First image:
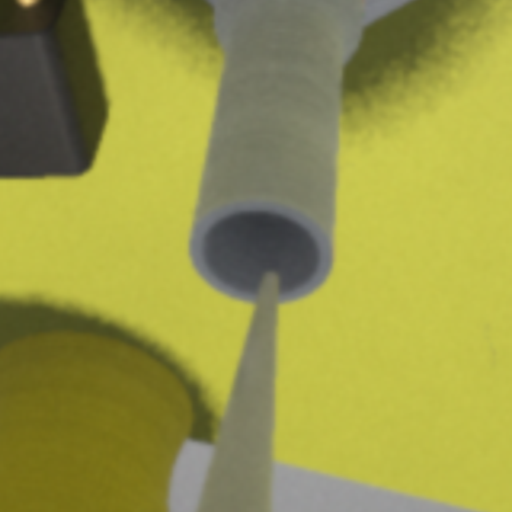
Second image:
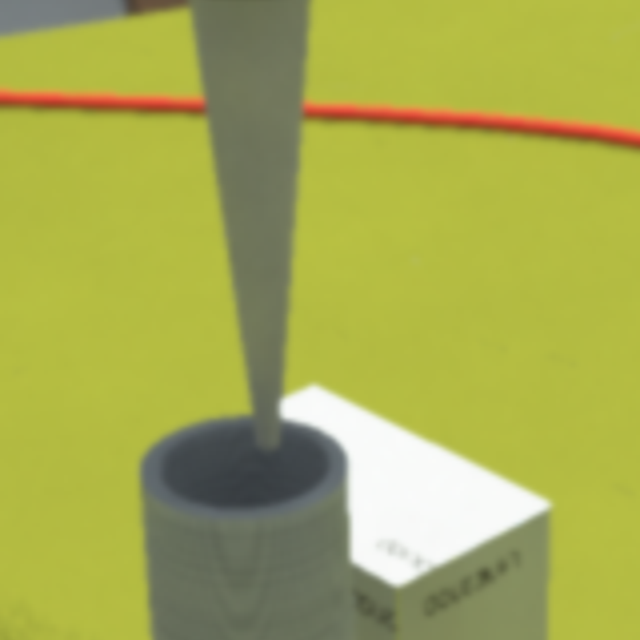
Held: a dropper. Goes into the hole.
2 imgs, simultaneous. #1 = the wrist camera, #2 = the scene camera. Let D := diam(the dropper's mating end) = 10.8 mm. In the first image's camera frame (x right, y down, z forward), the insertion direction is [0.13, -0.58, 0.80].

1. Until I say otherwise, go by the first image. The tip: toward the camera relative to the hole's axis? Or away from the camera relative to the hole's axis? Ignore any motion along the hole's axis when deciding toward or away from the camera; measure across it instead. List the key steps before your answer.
The first image: tip at (271, 277), hole at (260, 254)
The second image: tip at (268, 443), hole at (244, 465)
Let g be the gap along the axis, d the offset away from the first image's camera, and s the offset to the right in the first image
s ≈ 1.8 mm
In the first image it looks 2.9 mm out along the axis: 0.71 g + 0.7 d - 0.01 s = 2.9
In the second image it looks 1.9 mm out along the axis: 0.87 g - 0.43 d + 0.24 s = 1.9
Solving: g = 2.5 mm, d = 1.6 mm
=> away

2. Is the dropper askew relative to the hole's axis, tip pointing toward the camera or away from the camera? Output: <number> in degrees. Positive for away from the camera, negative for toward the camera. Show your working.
If it were straight, the dropper would be seen about 47° from end-on
It's seen about 51° from end-on
Its rear end leans 51 - 47 = 4° away from the camera, so its tip points toward the camera
=> -4

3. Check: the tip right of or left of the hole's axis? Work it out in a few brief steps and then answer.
Tip at (271, 277), hole at (260, 254)
Gap along the axis ≈ 2.5 mm
Pushed straight in, it lands at (272, 264)
Its miss has a component of 13.1 px right
Scale that way ≈ 7.36 px/mm
Offset = 13.1 / 7.36 = 1.8 mm
=> right

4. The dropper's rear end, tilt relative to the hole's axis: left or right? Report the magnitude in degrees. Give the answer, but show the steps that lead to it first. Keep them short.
Tip at (271, 277)
30 mm back along its center line: (239, 481)
If it were straight, that would be at (250, 472)
The difference has a component of 10.3 px left
At about 8.83 px/mm, that's 10.3 / 8.83 = 1.2 mm
Its rear end leans asin(1.2 / 30) = 2° that way, so its tip points right
=> left, 2°

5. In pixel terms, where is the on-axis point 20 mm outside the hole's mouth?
(246, 372)

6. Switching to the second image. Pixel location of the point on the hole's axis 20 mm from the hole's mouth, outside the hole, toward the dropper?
(235, 269)

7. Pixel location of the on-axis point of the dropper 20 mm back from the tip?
(260, 253)

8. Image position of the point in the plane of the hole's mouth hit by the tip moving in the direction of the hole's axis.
(269, 466)

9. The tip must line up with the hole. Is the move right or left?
left
